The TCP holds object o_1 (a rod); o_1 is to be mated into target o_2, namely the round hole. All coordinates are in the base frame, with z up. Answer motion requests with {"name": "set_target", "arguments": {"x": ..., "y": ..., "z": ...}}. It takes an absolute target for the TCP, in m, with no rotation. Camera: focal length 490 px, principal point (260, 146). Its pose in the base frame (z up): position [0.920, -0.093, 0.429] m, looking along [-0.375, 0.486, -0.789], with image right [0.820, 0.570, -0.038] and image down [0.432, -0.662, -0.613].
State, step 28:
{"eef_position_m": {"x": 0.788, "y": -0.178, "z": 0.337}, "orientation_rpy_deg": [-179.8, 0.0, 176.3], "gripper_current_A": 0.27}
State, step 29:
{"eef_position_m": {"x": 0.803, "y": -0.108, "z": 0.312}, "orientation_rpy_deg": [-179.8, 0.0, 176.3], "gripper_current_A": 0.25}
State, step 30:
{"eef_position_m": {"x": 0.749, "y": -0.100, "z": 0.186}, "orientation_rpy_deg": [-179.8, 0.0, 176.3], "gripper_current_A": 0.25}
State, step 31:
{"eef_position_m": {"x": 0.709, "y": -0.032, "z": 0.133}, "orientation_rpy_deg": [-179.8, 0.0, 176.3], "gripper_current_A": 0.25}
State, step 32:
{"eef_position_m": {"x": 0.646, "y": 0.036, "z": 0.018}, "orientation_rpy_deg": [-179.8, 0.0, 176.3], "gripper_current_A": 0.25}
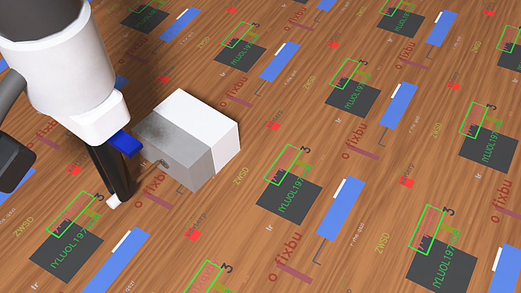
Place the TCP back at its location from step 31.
{"name": "set_target", "arguments": {"x": 0.709, "y": -0.032, "z": 0.133}}
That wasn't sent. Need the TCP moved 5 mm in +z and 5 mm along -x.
{"name": "set_target", "arguments": {"x": 0.641, "y": 0.036, "z": 0.023}}
